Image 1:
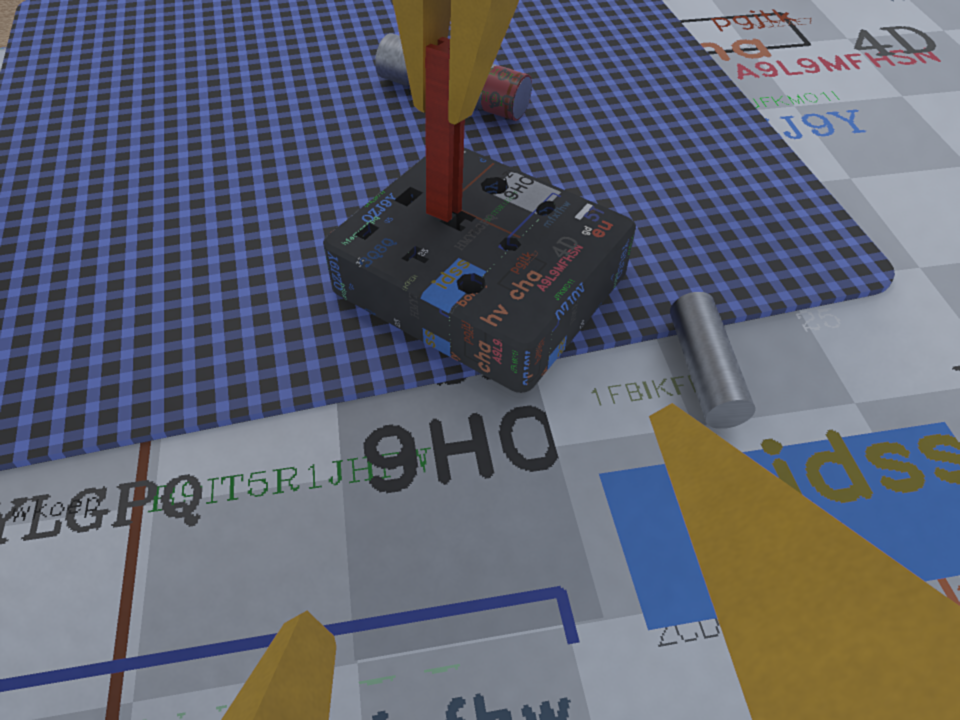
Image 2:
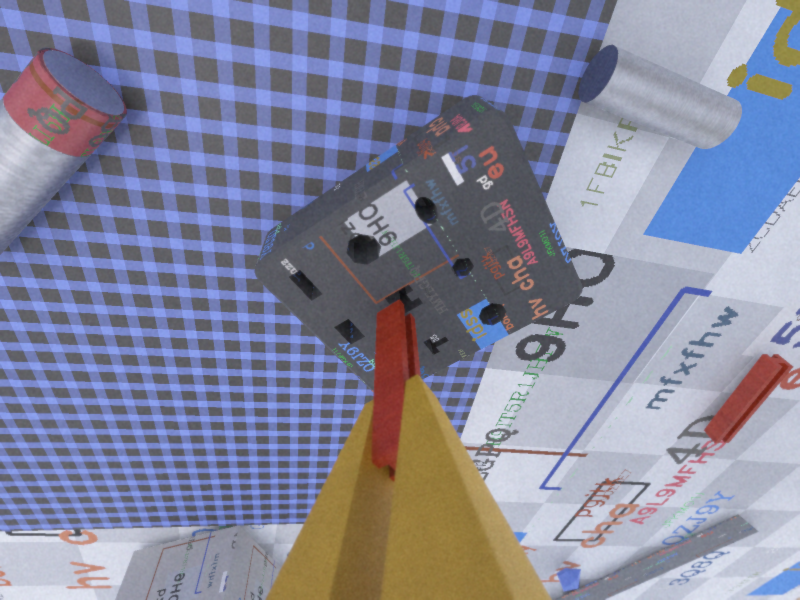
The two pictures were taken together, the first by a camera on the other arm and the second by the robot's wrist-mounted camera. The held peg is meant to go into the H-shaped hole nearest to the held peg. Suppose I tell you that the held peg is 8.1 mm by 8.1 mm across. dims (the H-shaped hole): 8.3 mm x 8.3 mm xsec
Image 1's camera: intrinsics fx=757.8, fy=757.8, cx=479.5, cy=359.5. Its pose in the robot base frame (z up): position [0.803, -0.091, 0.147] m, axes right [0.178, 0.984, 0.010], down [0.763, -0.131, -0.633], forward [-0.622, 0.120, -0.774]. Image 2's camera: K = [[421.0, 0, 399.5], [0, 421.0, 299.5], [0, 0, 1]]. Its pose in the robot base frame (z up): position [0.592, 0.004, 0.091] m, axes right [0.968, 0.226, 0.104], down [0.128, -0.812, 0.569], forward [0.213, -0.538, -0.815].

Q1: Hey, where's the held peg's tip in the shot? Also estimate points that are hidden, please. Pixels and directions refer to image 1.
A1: (444, 211)
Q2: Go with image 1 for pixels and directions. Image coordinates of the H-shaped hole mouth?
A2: (457, 219)
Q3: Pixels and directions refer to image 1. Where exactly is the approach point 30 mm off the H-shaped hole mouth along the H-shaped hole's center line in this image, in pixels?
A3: (456, 137)
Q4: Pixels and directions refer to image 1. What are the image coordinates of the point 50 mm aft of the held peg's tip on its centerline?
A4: (446, 53)
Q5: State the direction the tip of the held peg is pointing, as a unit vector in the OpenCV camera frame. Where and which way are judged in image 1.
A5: [-0.05, 0.71, 0.71]
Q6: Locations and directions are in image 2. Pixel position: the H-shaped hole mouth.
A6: (404, 300)
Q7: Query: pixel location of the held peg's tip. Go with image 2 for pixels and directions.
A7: (395, 315)
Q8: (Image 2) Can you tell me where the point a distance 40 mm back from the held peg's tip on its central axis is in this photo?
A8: (399, 417)
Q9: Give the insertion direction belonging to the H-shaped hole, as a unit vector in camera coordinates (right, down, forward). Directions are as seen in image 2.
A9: [-0.10, -0.57, 0.82]
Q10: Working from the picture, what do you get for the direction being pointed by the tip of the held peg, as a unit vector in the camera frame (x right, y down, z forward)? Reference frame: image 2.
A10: [-0.03, -0.51, 0.86]
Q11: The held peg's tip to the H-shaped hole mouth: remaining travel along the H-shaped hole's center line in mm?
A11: 2.3 mm
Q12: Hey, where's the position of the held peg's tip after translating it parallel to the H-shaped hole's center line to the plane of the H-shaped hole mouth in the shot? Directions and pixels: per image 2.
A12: (395, 311)
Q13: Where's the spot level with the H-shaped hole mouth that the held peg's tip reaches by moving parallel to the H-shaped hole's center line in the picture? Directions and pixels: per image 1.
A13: (444, 217)
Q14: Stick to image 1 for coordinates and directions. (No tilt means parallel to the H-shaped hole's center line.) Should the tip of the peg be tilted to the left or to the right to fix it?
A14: The tip should be tilted to the right.
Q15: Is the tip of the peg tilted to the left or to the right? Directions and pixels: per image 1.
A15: The tip is tilted to the left.
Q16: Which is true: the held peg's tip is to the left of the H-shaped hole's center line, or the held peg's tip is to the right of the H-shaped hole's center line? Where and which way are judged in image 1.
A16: Left
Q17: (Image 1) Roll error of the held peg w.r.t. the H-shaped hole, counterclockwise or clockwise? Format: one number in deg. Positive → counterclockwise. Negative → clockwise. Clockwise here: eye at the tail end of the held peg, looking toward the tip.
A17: 2
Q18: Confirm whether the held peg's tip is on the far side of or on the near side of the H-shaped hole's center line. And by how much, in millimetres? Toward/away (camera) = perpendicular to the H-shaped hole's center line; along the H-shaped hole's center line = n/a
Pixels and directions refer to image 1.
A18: Far side, 1.2 mm
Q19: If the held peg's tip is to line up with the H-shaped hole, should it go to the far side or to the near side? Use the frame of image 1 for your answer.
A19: Near side
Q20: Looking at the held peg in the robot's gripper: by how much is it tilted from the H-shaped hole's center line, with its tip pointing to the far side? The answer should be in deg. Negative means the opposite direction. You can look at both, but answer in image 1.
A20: -6
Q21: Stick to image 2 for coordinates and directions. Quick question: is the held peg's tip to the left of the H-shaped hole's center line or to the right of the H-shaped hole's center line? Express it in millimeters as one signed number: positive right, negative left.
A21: -3.2
